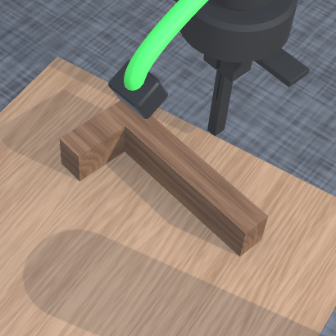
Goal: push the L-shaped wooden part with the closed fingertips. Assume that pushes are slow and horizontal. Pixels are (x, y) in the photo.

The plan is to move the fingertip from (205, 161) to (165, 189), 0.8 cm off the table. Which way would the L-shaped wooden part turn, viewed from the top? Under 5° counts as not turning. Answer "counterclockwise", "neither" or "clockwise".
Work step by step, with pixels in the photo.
In the photo, it goes mostly left.
The center of mass is at (160, 166). Projected to the push's height, it's at (160, 172).
The push's line passes below the center of mass.
Pushing left, below the center of mass, turns it clockwise.
Answer: clockwise
